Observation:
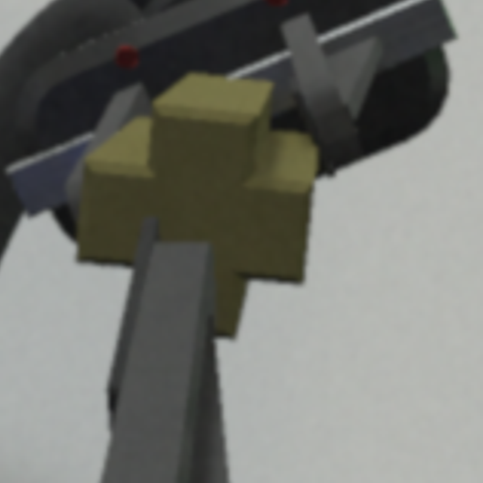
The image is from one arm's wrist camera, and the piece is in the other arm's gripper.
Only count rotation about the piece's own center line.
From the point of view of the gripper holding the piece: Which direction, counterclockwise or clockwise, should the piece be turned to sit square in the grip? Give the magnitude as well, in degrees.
29° clockwise
